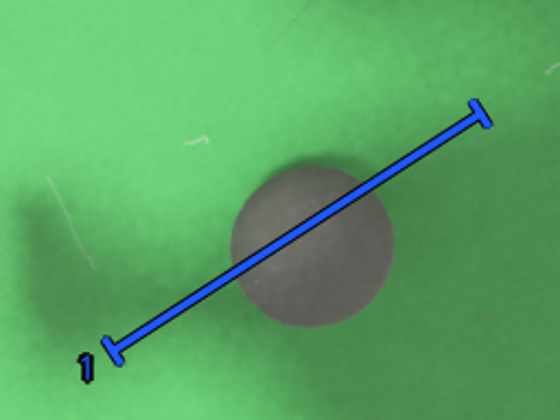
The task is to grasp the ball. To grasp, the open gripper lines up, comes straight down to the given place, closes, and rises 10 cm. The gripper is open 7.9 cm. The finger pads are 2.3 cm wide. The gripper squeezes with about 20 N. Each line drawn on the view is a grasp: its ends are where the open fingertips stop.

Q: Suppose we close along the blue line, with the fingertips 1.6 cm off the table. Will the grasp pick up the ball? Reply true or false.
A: true
